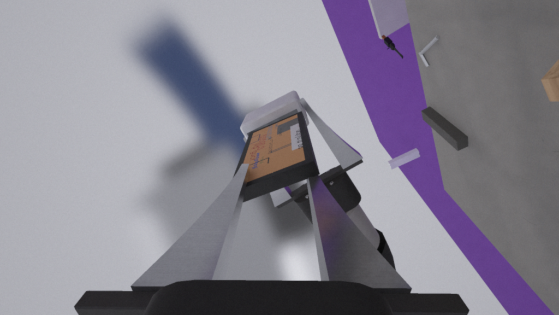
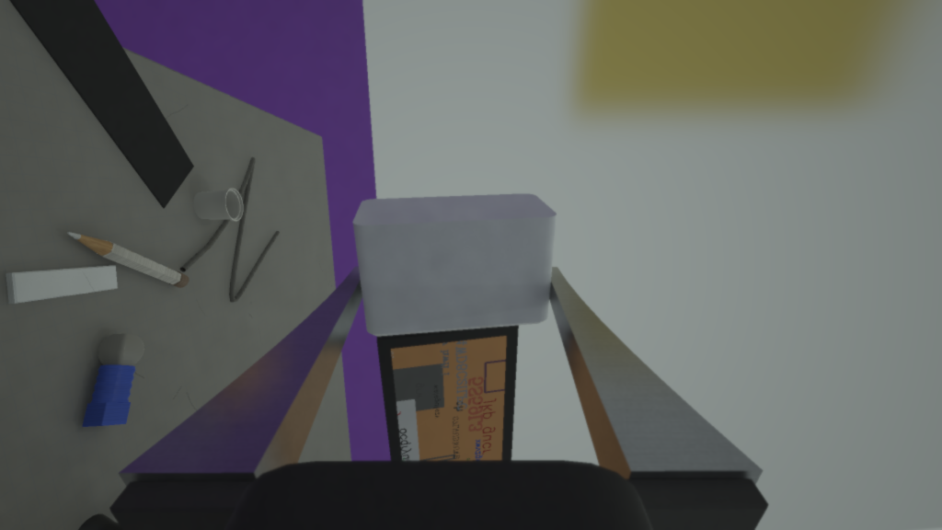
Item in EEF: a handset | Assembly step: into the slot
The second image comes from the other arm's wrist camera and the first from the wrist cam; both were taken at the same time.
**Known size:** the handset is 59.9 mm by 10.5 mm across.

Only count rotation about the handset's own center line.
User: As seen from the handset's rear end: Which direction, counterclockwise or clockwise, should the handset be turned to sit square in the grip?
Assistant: clockwise
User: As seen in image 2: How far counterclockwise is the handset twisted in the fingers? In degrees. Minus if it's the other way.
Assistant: -24
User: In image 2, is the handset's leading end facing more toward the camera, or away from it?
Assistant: toward
